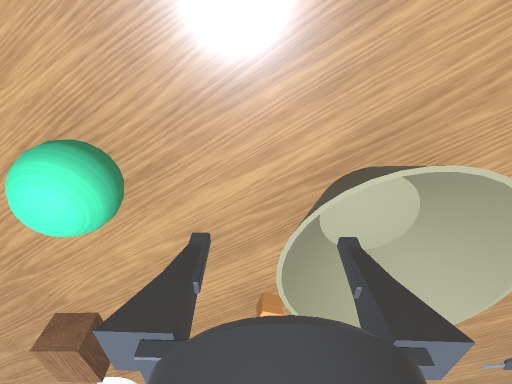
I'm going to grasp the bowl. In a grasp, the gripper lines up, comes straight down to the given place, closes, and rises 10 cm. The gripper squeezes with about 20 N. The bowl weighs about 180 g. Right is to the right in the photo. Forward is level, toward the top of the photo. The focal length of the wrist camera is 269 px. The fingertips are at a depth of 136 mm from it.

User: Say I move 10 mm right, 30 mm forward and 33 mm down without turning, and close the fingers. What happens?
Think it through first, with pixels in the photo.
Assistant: Open fingertips: (234, 154) and (352, 158)
Their height above the table: 48 mm
Way in: a finger hits the bowl at (377, 179).
Answer: A finger hits the bowl on the way in.
